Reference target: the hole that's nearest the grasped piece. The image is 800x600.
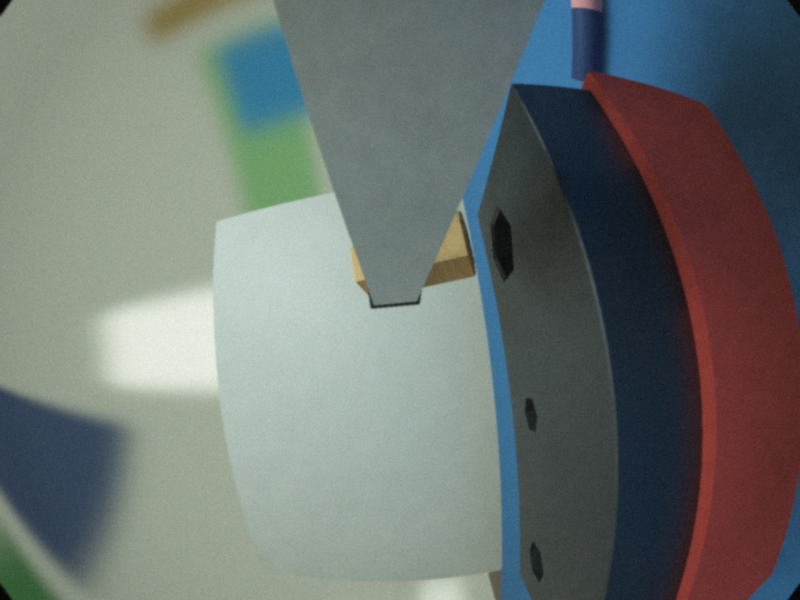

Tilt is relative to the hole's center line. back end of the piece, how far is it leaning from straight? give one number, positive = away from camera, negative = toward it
+14°

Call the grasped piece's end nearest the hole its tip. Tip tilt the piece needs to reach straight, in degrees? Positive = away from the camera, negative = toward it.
+14°

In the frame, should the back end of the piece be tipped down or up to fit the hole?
up

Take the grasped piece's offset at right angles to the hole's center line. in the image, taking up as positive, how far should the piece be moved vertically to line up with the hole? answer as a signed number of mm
-1.6 mm

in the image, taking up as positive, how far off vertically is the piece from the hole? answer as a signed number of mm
+1.6 mm
